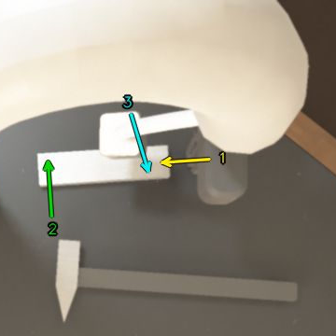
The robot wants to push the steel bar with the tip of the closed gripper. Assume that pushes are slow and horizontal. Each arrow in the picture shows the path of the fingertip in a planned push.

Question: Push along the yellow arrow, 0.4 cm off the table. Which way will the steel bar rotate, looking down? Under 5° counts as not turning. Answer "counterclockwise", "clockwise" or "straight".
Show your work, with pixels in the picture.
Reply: The push goes from (209, 159) to (162, 162).
In the picture, it goes mostly left.
The center of mass is at (103, 166).
The push's line passes through the center of mass.
Pushing left, through the center of mass, slides it with almost no turn.
Answer: straight
